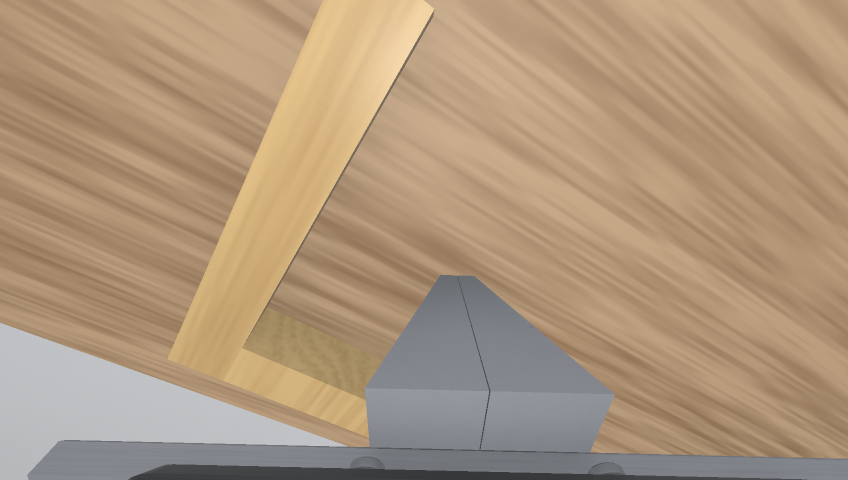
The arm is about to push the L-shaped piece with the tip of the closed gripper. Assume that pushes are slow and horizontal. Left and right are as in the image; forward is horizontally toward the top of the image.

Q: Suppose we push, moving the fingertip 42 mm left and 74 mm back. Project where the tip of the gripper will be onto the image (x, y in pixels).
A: [340, 445]

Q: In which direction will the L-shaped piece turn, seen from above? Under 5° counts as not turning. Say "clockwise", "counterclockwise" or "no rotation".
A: clockwise
